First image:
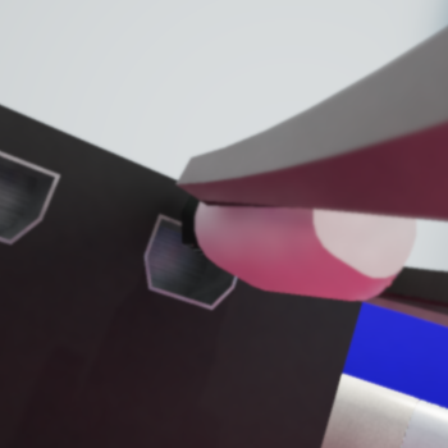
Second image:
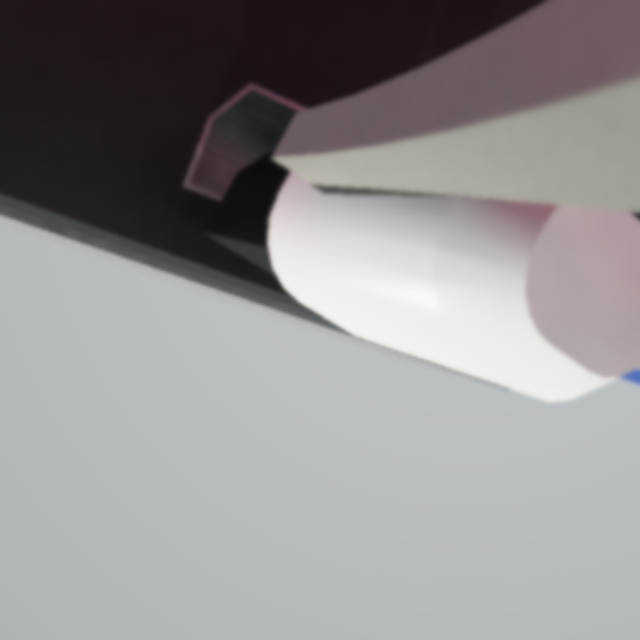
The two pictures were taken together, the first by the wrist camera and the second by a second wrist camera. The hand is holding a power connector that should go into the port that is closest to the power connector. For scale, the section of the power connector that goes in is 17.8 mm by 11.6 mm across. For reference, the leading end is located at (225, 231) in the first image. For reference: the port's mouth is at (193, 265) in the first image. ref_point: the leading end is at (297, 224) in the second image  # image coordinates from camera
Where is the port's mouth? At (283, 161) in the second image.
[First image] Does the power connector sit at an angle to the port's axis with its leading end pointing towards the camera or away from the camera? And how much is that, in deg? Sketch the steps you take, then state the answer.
Leading end at (225, 231)
30 mm back along its center line: (306, 225)
If it were straight, that would be at (322, 240)
The difference has a component of 17.1 px towards the camera
At about 5.87 px/mm, that's 17.1 / 5.87 = 2.9 mm
Its back end leans asin(2.9 / 30) = 6° that way, so its leading end points away from the camera
=> away, 6°
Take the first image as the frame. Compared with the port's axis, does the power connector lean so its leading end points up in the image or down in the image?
down
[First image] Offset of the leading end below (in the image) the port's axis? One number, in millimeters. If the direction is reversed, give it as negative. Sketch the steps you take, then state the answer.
Leading end at (225, 231), port at (193, 265)
Gap along the axis ≈ 8.9 mm
Pushed straight in, it lands at (204, 229)
Its miss has a component of 37.0 px up in the image
Scale that way ≈ 5.3 px/mm
Offset = 37.0 / 5.3 = 7.0 mm
=> -7.0
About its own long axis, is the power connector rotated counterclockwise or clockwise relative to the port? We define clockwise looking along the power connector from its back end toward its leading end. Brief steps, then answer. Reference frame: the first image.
Across its leading end, its midline runs from (210, 260) to (240, 203)
Matched to the port, that would run from (215, 262) to (235, 201)
So it's rolled about 10° clockwise
=> clockwise
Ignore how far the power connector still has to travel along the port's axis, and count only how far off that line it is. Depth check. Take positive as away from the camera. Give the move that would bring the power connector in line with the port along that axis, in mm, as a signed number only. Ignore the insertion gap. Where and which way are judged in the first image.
-1.1
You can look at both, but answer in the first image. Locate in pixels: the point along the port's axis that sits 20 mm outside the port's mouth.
(244, 275)
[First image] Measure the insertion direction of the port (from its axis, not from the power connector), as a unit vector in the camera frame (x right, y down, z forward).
[-0.54, 0.02, 0.84]
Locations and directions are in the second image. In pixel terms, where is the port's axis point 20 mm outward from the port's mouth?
(365, 158)
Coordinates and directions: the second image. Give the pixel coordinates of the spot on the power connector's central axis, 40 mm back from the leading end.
(556, 276)
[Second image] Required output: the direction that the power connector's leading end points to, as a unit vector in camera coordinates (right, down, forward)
[-0.61, -0.05, 0.79]
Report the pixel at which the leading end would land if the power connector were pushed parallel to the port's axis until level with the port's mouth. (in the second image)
(264, 221)
